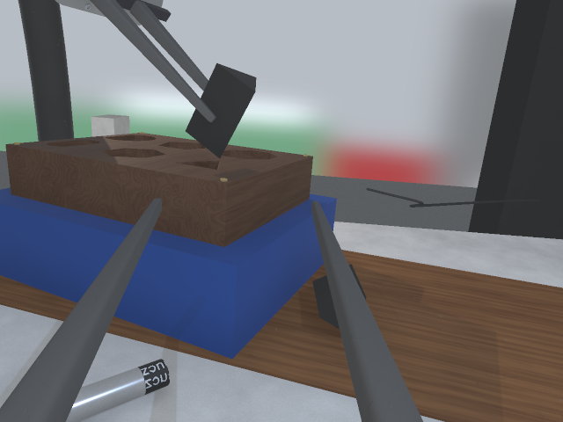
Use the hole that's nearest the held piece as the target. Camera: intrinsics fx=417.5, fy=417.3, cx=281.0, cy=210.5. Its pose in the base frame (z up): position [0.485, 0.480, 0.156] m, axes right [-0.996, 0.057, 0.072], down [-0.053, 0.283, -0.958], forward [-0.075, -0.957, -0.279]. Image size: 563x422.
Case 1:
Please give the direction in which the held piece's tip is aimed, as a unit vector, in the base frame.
[0.41, -0.26, -0.87]
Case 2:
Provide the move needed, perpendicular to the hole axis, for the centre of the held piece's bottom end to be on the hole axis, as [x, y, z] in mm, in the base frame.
[3.5, 0.8, 0.0]
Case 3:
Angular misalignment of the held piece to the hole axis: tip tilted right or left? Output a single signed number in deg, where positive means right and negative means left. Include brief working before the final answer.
Tip at (209, 143)
50 mm back along its center line: (241, 81)
If it were straight, that would be at (211, 69)
The difference has a component of 28.9 px right
At about 1.51 px/mm, that's 28.9 / 1.51 = 19.1 mm
Its tail end leans asin(19.1 / 50) = 22° that way, so its tip points left
So: -22
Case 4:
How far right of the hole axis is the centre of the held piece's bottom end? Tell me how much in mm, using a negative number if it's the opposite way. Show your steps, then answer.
Tip at (209, 143), hole at (204, 164)
Gap along the axis ≈ 15.3 mm
Pushed straight in, it lands at (209, 164)
Its miss has a component of 5.0 px right
Scale that way ≈ 1.4 px/mm
Offset = 5.0 / 1.4 = 3.6 mm
So: 3.6
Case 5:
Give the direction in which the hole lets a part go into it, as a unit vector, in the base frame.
[0.00, 0.00, -1.00]
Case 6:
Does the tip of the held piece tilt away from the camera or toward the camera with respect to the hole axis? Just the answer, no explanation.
away
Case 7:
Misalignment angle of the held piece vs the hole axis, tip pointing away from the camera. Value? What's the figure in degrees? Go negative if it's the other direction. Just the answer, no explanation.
19
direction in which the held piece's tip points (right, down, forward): [-0.49, 0.74, 0.46]
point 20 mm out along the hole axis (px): (205, 136)
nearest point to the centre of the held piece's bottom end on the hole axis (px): (204, 142)
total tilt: 29°
